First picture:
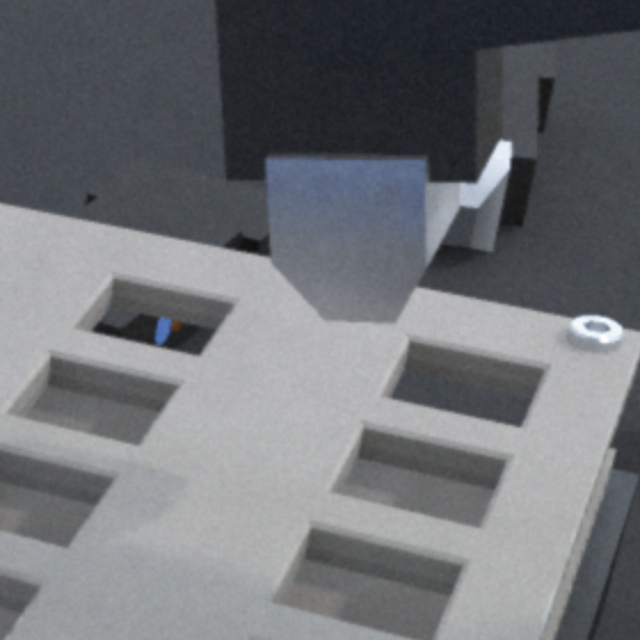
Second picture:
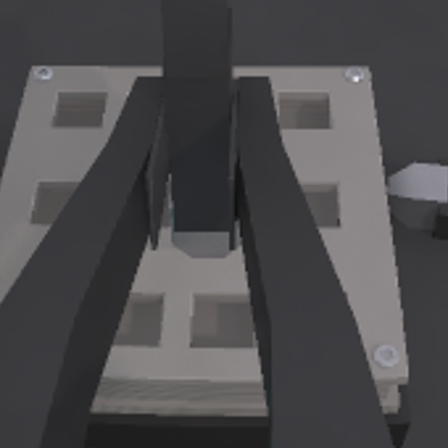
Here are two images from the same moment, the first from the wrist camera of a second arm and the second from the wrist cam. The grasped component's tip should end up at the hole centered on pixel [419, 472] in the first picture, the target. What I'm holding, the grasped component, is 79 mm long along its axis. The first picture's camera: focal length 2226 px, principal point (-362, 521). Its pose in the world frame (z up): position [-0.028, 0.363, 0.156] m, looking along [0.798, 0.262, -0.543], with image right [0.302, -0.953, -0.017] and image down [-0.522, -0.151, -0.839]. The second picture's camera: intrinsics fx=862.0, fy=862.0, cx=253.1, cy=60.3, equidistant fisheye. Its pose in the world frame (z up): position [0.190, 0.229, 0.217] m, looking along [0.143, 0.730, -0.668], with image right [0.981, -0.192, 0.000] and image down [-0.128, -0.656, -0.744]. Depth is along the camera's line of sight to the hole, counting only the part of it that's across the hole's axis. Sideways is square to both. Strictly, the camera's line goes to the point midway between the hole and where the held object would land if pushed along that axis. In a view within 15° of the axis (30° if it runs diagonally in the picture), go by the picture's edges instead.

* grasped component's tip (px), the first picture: (368, 307)
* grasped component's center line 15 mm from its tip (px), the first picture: (364, 179)
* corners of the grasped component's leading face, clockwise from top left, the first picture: (341, 292), (411, 295), (395, 323), (324, 320)
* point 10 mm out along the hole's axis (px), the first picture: (435, 396)
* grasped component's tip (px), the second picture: (208, 248)
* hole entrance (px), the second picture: (222, 319)
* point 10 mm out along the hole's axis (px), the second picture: (221, 299)
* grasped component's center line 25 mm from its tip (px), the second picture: (205, 169)
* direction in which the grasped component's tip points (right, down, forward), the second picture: [0.00, 0.85, 0.52]
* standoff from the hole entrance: 21 mm
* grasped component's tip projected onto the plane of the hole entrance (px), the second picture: (212, 292)
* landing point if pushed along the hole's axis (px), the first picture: (339, 467)
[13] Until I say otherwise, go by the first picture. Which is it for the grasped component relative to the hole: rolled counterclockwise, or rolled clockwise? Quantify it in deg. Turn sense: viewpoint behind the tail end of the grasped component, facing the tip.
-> 0°
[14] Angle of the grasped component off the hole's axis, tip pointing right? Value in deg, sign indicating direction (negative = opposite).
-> 11
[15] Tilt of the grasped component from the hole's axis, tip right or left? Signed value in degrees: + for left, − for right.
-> -11
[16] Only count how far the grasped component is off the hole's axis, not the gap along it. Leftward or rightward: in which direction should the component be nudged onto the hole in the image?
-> Rightward
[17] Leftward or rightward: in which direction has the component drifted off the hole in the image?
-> Leftward
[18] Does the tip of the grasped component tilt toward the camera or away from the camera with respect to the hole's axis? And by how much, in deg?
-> 1° toward
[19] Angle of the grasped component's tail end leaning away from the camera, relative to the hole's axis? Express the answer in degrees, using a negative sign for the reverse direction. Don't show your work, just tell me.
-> 1
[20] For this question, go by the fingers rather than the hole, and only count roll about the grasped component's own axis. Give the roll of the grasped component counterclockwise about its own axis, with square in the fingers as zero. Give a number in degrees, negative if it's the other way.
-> 0
